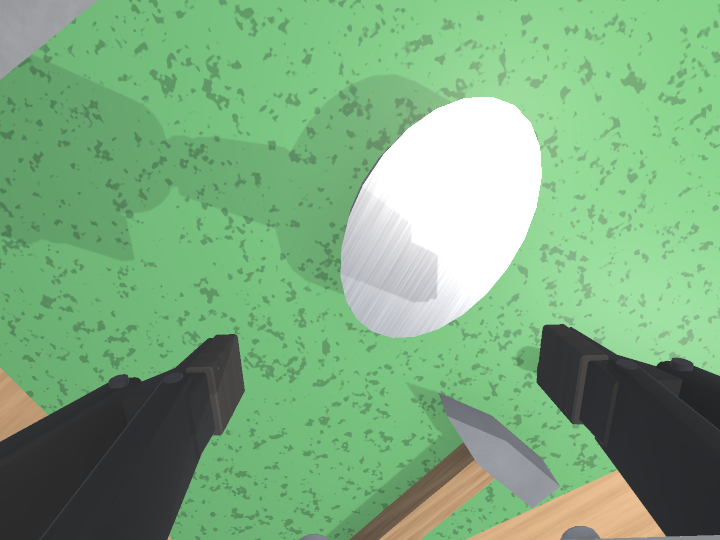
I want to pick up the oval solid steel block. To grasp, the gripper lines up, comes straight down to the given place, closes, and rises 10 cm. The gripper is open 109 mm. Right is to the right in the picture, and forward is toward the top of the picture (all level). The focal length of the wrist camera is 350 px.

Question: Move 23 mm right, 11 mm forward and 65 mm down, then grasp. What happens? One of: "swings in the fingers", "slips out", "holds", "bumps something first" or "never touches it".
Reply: slips out

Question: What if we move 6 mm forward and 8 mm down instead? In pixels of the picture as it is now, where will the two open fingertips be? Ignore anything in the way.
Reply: (247, 337) and (530, 329)

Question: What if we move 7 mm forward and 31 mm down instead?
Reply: (262, 312) and (506, 305)

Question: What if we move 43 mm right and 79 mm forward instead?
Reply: (357, 134) and (710, 123)

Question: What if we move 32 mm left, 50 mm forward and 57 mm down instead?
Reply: (203, 209) and (427, 203)
